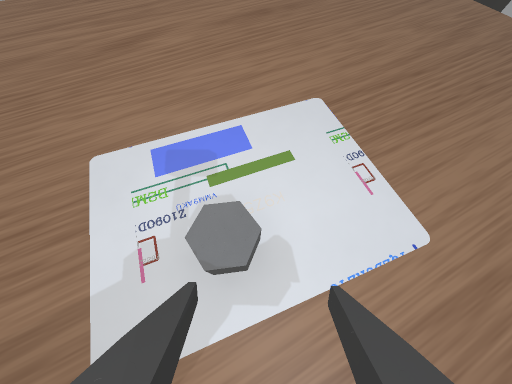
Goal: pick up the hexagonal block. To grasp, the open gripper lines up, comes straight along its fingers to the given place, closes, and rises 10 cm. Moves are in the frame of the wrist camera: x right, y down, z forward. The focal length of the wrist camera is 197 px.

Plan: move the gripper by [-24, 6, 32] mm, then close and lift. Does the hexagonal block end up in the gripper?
No.

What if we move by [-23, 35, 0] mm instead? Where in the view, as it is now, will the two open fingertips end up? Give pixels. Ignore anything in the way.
[156, 354] and [288, 358]

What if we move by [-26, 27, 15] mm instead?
[162, 321] and [278, 324]

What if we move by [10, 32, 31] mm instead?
[224, 314] and [327, 317]

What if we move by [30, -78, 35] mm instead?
[252, 159] and [352, 162]

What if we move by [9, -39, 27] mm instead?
[221, 215] and [327, 217]

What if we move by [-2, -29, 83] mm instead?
[220, 218] and [295, 220]
